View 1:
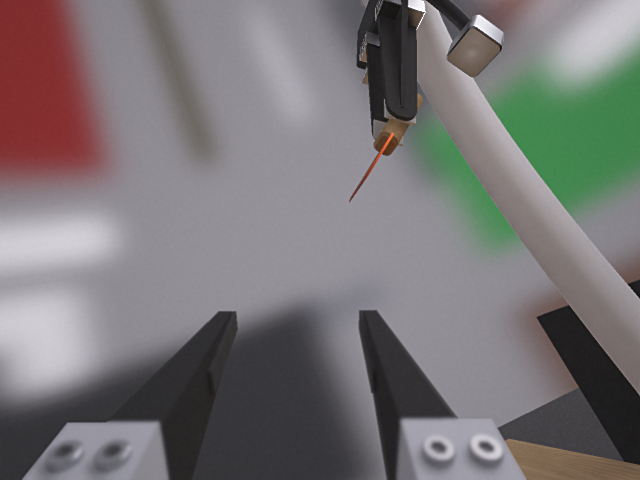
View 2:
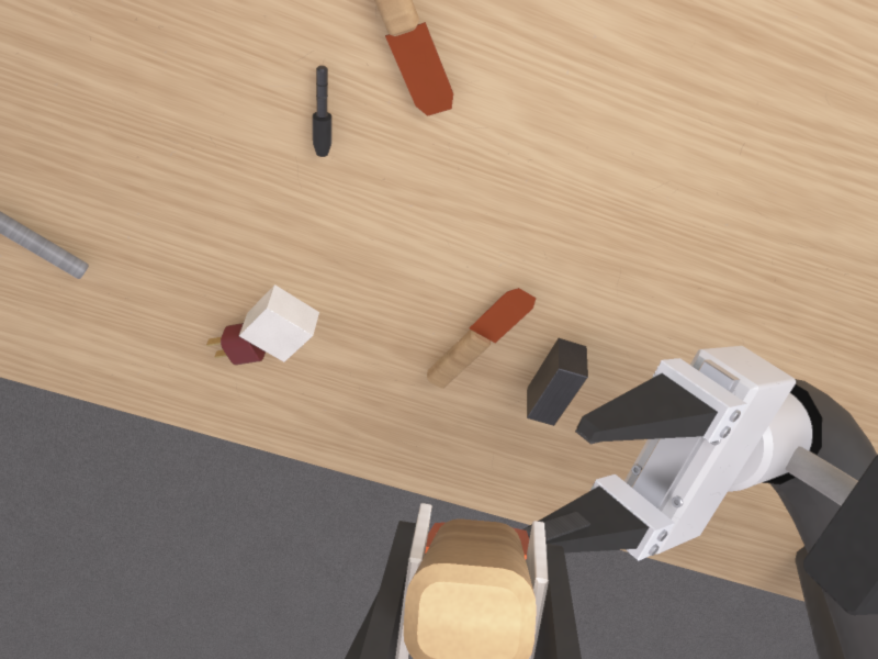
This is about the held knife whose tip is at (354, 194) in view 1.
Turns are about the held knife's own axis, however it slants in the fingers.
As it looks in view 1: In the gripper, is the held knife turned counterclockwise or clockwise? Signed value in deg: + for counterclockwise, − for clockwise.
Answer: -4
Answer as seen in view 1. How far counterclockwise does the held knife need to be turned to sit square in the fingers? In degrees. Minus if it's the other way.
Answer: +4
